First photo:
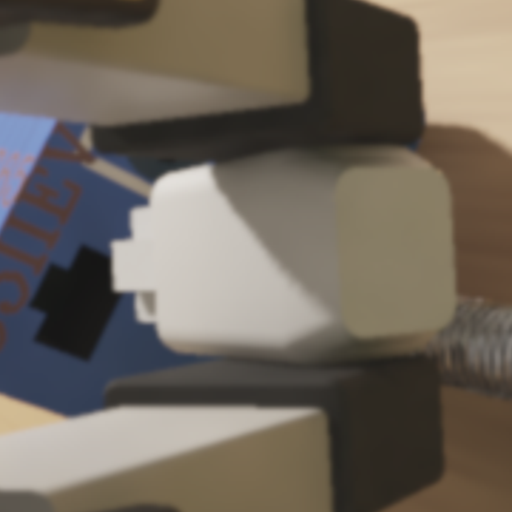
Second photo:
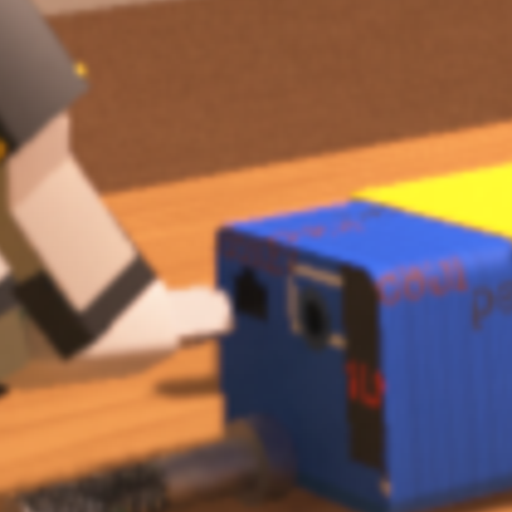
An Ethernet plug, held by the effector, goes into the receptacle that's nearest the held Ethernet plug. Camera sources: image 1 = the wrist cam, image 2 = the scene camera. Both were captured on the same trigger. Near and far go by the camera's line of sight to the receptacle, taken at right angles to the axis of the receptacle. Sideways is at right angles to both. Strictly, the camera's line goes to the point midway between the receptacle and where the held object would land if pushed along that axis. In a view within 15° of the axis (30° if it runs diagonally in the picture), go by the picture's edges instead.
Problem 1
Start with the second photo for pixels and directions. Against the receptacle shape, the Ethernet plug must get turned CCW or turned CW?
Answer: CW
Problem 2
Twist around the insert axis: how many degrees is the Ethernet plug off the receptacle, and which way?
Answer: 27°, counterclockwise
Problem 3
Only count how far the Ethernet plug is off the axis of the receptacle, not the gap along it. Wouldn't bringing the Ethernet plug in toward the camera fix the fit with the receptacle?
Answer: No
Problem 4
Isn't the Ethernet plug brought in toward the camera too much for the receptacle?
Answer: Yes
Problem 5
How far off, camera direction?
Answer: 7.0 mm too close to the camera.
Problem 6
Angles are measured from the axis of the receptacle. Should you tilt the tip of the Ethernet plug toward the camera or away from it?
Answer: toward
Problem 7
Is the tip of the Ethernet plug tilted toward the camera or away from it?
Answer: away
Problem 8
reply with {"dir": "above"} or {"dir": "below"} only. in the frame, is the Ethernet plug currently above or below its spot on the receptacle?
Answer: {"dir": "below"}
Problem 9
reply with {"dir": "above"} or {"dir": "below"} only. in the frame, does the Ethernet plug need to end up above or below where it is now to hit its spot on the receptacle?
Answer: {"dir": "above"}
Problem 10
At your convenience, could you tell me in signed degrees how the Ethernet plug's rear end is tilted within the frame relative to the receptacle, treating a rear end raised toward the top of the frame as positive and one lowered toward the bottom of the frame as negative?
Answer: +3°
